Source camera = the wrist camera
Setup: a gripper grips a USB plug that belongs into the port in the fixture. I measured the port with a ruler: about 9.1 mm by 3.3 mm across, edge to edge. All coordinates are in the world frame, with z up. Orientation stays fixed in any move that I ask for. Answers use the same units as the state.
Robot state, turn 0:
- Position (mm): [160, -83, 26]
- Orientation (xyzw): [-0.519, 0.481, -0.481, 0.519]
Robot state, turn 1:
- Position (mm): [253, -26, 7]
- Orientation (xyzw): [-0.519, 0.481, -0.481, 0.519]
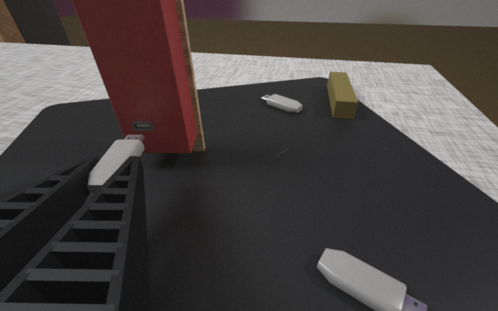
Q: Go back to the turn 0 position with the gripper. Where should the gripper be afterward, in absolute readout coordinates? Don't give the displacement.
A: [160, -83, 26]
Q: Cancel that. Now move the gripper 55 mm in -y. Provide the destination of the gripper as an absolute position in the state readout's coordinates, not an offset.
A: [253, -81, 7]
